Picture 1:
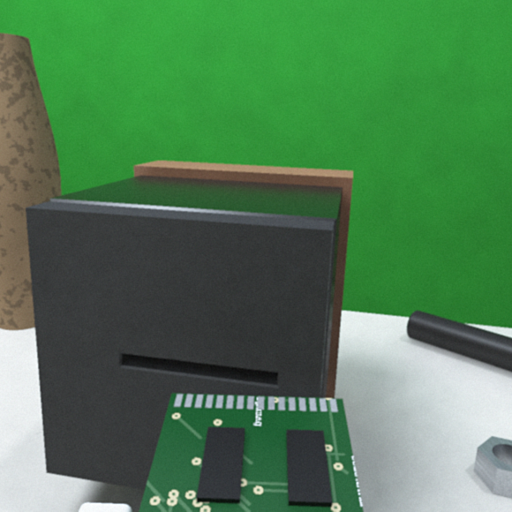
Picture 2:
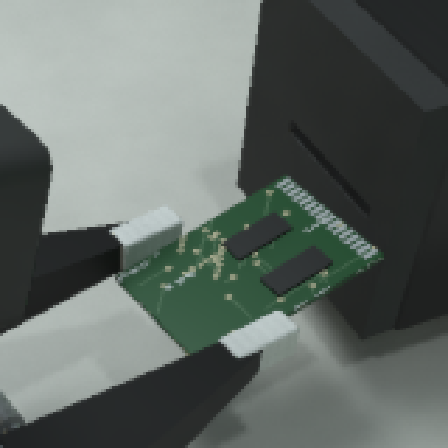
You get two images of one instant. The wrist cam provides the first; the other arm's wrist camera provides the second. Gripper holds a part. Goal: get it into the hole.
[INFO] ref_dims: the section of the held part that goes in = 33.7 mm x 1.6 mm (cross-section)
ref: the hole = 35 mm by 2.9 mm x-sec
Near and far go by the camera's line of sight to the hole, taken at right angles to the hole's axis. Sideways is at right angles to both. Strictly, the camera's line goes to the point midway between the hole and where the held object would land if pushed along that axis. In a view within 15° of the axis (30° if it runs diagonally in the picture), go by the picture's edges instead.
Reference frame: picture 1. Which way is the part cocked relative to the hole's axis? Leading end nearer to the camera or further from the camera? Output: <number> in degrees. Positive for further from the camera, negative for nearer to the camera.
-5

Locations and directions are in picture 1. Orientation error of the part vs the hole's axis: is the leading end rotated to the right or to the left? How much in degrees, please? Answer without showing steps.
left, 12 degrees

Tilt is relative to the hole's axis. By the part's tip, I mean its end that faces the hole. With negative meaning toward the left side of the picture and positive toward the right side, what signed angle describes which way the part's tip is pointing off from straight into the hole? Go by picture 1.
-12°

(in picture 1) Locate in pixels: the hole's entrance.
(197, 369)

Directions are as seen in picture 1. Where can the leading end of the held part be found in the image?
(256, 398)

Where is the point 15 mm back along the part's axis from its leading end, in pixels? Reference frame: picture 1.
(254, 457)

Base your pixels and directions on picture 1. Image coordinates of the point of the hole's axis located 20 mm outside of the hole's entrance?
(163, 422)

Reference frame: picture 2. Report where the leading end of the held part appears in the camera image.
(333, 215)

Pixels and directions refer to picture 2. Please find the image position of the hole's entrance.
(327, 168)

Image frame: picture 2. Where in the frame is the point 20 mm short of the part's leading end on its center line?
(262, 258)

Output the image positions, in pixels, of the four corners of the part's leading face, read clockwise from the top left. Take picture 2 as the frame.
(286, 174), (384, 254), (383, 259), (286, 179)

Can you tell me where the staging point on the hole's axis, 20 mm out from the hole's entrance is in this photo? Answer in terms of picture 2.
(252, 190)

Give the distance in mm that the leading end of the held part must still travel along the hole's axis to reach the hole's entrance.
7 mm

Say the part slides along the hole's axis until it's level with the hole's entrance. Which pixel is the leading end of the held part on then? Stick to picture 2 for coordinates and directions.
(360, 207)

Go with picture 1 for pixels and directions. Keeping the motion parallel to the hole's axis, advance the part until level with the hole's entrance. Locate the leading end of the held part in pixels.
(262, 381)
